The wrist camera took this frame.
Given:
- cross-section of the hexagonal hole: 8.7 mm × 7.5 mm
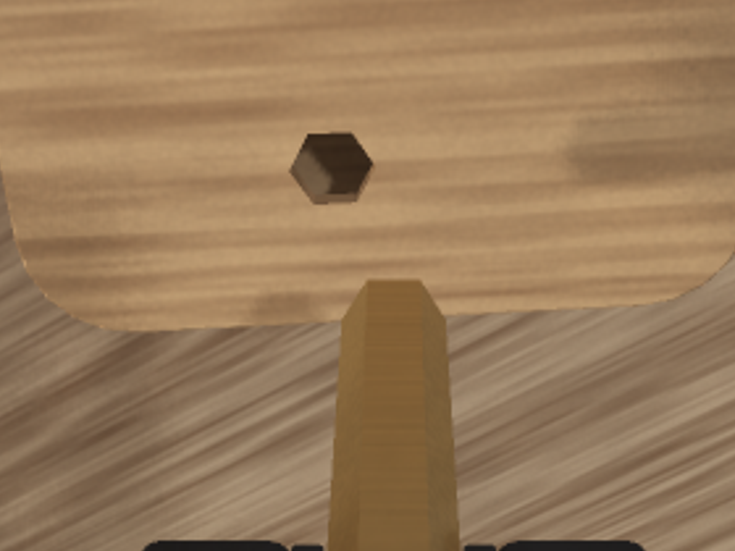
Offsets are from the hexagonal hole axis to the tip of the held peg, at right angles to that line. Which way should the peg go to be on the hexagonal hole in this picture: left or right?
left

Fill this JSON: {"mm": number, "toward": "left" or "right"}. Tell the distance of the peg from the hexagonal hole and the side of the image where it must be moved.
{"mm": 6.1, "toward": "left"}

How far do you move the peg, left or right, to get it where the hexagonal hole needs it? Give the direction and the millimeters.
6.1 mm left

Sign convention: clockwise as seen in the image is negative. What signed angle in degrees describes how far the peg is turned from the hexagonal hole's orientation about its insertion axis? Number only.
-3

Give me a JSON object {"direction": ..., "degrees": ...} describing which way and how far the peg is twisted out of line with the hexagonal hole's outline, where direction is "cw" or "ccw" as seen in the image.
{"direction": "cw", "degrees": 3}

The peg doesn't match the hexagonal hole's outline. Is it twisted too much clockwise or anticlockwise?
clockwise

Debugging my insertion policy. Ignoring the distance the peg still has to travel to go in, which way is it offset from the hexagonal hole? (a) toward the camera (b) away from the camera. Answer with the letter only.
a
